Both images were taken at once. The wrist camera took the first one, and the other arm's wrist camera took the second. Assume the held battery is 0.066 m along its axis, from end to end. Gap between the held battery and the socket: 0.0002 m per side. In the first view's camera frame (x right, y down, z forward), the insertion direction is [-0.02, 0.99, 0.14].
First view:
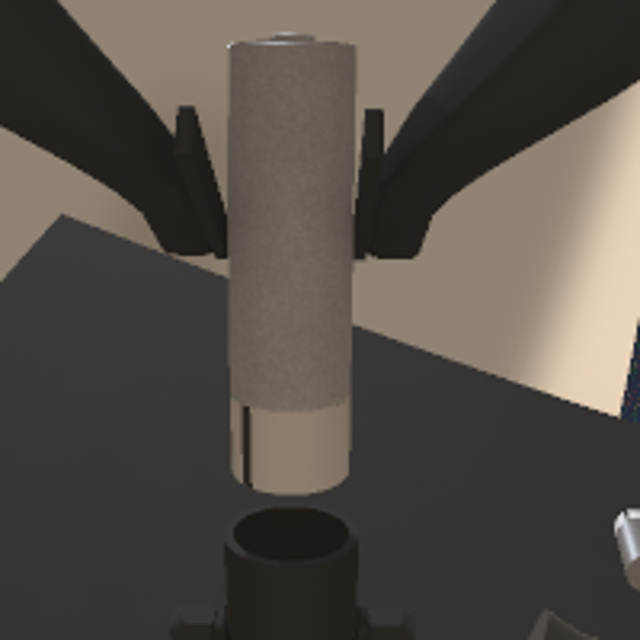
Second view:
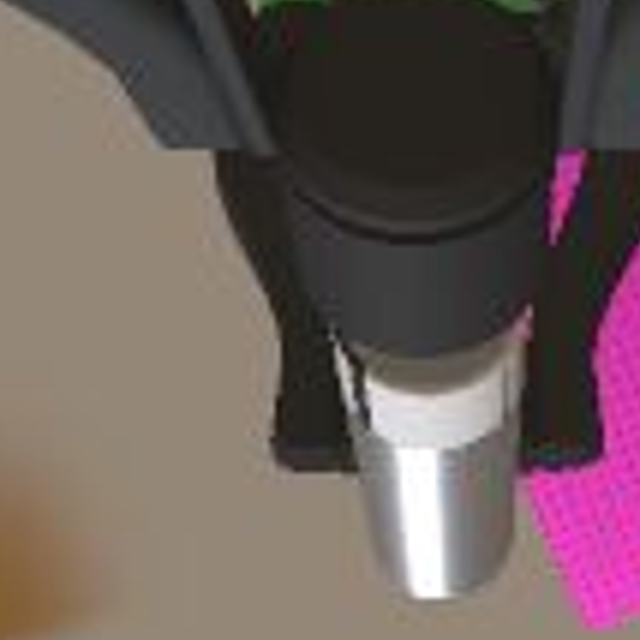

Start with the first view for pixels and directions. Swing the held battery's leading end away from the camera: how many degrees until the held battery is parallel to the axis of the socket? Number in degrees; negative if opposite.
-1
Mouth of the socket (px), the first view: [291, 532]
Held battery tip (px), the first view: [290, 470]
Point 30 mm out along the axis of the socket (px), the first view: [290, 356]
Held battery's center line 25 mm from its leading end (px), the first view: [290, 317]
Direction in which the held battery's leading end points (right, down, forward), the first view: [-0.02, 0.99, 0.15]
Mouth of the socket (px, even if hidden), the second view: [423, 244]
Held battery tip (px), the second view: [427, 304]
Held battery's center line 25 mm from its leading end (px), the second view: [434, 411]
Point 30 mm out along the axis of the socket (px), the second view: [433, 390]
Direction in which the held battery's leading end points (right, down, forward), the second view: [0.00, -0.57, -0.82]
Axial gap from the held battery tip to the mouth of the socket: 11.1 mm
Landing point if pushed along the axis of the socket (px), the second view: [423, 244]
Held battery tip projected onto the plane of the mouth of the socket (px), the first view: [291, 532]
